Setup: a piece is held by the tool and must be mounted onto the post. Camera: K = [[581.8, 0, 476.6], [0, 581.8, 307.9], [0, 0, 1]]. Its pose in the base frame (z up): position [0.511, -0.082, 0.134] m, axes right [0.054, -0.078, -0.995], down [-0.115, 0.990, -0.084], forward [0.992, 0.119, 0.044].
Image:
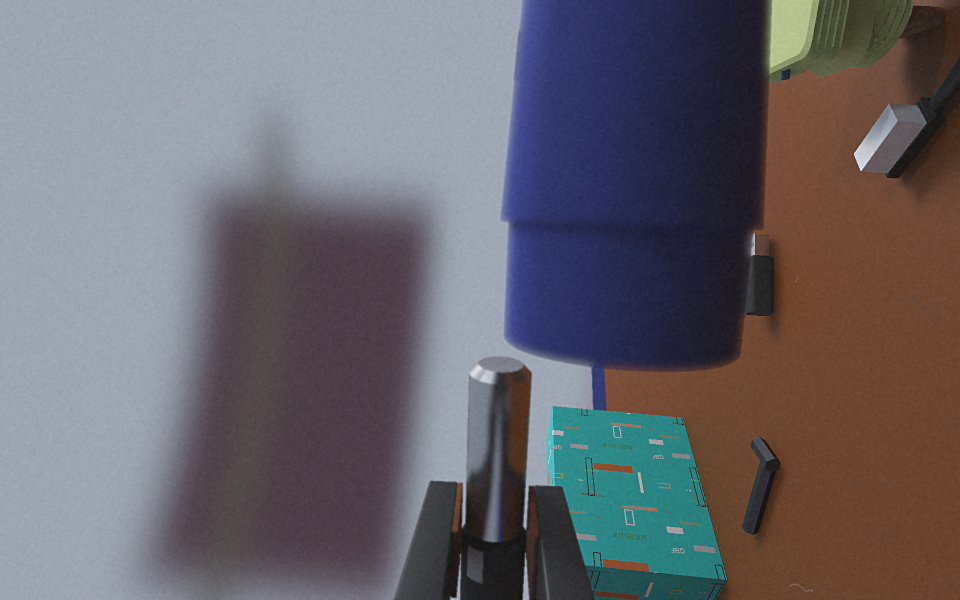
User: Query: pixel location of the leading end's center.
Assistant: (616, 344)
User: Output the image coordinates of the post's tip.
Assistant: (500, 364)
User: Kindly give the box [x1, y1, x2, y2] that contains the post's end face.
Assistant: [478, 356, 523, 372]
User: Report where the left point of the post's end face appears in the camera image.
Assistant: (478, 362)
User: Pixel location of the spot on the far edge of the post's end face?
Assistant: (502, 356)
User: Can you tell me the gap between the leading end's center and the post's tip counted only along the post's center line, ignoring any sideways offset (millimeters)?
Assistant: 30
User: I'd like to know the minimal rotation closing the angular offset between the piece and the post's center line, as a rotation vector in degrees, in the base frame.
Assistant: [0, 0, -7]
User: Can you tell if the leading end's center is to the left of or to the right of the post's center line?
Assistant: right
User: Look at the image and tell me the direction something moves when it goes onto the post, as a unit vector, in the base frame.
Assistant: [0.15, 0.99, -0.04]
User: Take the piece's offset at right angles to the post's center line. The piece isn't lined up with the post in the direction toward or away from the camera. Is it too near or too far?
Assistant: Too near
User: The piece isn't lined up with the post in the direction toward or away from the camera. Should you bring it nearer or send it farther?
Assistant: Farther
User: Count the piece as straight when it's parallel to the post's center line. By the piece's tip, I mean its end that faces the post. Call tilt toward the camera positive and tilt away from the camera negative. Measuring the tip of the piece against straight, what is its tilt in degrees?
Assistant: +7°
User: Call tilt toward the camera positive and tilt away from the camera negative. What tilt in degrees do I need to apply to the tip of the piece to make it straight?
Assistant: -7°
